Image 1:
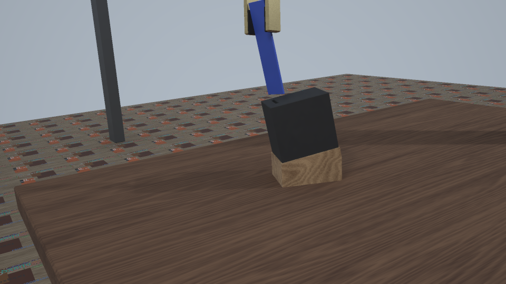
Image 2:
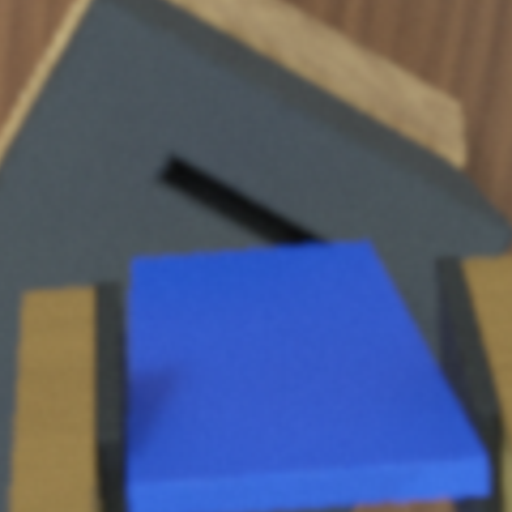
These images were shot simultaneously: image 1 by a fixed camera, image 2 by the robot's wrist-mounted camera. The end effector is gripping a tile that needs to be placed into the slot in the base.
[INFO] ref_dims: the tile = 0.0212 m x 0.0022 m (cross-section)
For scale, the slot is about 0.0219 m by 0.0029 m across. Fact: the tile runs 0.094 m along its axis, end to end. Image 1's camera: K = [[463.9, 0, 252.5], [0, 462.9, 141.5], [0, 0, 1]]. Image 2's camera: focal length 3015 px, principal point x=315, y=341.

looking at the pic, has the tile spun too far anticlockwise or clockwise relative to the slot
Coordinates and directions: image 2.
anticlockwise
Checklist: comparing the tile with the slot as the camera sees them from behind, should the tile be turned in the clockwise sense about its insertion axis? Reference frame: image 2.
Yes
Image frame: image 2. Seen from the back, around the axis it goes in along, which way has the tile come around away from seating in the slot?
Counterclockwise
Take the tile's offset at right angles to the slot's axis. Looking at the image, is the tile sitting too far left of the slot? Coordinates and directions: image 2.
Yes
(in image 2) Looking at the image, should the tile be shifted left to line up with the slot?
No
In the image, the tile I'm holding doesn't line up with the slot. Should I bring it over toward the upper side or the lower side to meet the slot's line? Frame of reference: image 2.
upper
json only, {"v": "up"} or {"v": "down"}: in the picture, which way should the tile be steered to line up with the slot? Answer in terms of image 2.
{"v": "up"}
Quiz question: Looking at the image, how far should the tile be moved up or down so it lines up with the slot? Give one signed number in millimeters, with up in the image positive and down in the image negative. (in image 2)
+2.3 mm
